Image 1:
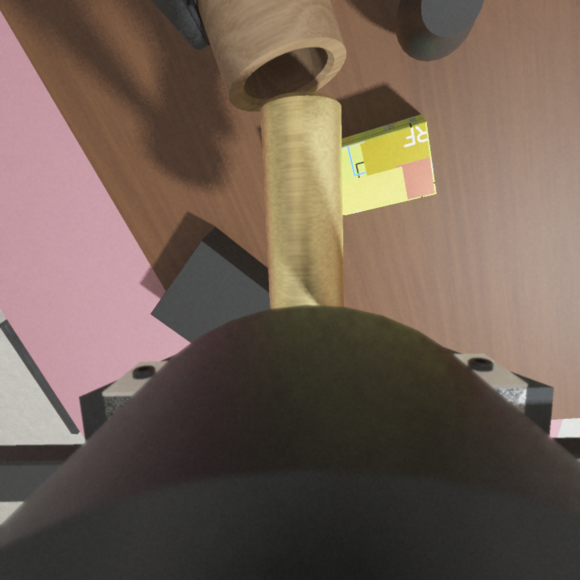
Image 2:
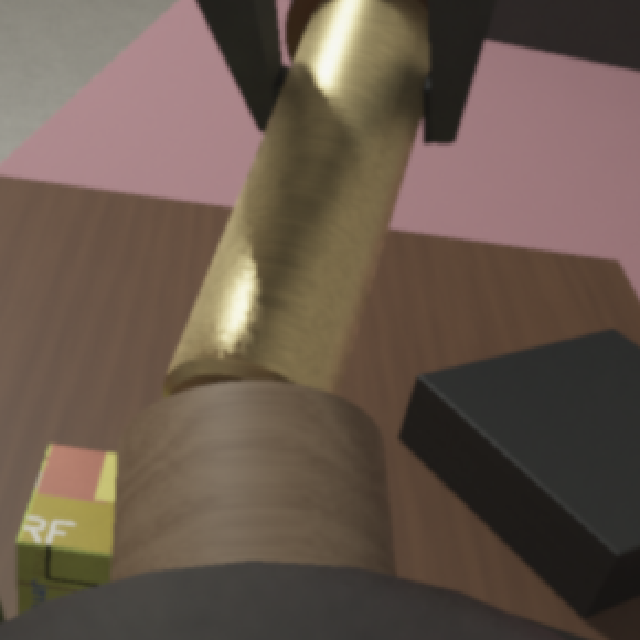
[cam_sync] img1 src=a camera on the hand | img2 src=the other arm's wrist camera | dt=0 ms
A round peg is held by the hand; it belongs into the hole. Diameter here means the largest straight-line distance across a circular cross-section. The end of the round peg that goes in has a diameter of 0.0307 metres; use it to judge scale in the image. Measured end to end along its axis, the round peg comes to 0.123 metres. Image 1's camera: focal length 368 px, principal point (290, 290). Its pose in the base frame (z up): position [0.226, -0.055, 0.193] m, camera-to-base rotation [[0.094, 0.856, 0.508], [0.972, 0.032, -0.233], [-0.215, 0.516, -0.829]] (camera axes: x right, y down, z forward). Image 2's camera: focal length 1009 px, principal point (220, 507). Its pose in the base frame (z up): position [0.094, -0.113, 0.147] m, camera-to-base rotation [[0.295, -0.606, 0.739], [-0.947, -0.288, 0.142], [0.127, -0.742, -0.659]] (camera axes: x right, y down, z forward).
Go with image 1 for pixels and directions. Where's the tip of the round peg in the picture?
(300, 104)
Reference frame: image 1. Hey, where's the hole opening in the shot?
(287, 79)
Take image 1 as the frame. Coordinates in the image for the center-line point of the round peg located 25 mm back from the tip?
(302, 172)
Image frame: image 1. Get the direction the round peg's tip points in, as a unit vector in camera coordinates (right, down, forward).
[-0.04, -0.99, -0.17]
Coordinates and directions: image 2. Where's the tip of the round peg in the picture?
(240, 421)
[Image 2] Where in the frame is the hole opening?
(250, 457)
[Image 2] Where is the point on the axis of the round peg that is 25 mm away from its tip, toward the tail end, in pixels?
(277, 315)
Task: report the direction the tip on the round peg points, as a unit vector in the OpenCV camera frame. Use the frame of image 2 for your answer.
[-0.29, 0.84, -0.45]
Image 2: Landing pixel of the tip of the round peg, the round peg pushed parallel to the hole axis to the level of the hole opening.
(241, 465)
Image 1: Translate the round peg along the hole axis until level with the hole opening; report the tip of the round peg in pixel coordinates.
(292, 80)
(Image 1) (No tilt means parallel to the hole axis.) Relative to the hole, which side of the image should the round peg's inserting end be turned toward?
Left
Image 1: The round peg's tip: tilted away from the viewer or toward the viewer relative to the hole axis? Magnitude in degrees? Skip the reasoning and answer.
2° toward
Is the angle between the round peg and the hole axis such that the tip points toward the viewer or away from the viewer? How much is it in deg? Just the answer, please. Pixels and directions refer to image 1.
2° toward
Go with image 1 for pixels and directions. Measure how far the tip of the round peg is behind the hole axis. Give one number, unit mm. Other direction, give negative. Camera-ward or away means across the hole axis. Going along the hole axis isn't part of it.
3
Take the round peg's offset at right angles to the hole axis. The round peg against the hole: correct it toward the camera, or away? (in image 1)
toward the camera
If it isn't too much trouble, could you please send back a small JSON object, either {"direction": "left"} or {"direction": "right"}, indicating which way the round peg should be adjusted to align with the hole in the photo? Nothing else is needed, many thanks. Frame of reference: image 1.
{"direction": "left"}
